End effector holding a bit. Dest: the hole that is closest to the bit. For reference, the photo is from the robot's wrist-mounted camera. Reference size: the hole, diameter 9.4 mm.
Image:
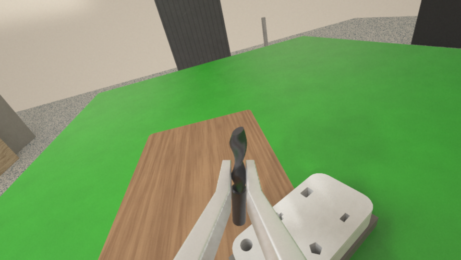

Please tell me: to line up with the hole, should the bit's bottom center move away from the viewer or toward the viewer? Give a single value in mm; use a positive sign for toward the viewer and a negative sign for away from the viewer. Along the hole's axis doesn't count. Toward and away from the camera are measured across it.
+0.1
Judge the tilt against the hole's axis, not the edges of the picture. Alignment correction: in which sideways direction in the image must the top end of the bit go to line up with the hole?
Left
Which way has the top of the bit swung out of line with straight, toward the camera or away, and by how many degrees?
Toward the camera, 3°
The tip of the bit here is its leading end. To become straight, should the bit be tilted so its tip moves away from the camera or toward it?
It should be tilted so its tip moves toward the camera.
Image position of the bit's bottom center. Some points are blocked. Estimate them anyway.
(239, 220)
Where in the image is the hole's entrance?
(246, 244)
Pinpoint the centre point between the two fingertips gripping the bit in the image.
(238, 170)
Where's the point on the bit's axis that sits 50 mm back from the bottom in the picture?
(238, 164)
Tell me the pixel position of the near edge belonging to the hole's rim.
(248, 250)
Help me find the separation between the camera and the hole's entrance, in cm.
17.4 cm
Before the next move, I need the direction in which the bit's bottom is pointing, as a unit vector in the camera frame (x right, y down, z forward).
[0.03, 0.85, 0.52]
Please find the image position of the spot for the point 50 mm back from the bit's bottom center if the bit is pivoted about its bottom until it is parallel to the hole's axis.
(222, 165)
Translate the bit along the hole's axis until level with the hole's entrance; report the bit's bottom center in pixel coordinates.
(246, 244)
